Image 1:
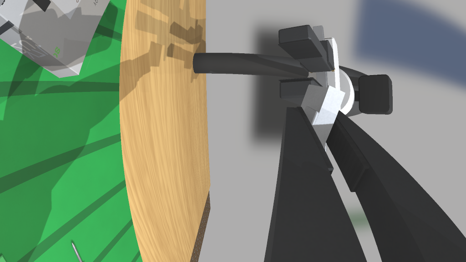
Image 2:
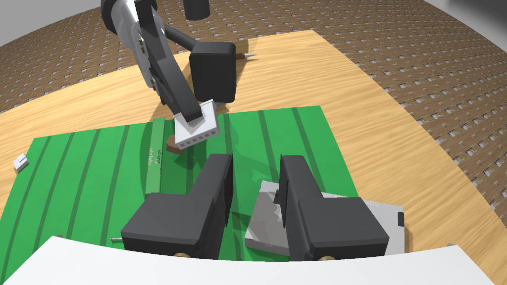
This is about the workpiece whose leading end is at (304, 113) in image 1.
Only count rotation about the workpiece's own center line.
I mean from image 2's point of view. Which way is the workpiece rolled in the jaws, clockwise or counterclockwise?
counterclockwise

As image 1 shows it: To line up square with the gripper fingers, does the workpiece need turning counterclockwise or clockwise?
counterclockwise
